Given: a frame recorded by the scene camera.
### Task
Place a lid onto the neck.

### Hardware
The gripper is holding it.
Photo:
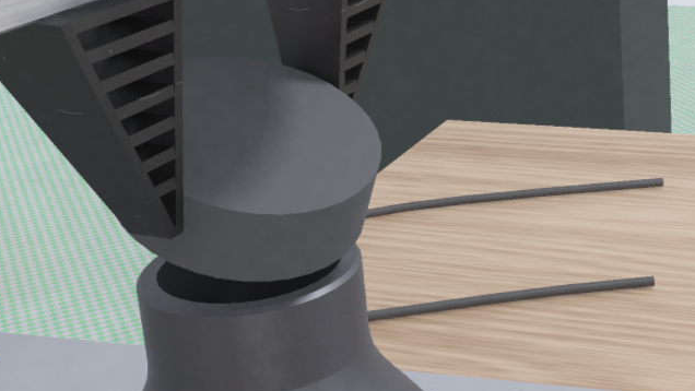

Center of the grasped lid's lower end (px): (239, 196)
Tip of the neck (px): (249, 263)
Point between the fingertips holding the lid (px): (246, 180)
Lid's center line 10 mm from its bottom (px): (247, 153)
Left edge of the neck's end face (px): (140, 280)
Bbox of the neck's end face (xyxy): [140, 223, 356, 311]
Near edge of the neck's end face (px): (255, 307)
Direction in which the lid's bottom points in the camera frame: [-0.26, 0.82, 0.52]
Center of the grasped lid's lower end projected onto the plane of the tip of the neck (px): (248, 266)
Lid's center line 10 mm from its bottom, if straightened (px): (232, 145)
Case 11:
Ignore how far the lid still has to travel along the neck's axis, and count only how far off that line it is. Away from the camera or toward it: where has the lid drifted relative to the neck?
Toward it
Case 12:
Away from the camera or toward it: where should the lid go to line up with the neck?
Away from it
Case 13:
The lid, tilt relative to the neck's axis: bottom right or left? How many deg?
14° left
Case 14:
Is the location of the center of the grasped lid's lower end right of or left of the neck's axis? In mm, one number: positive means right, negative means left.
0
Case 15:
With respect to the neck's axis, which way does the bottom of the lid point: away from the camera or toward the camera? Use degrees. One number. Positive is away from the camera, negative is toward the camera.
20
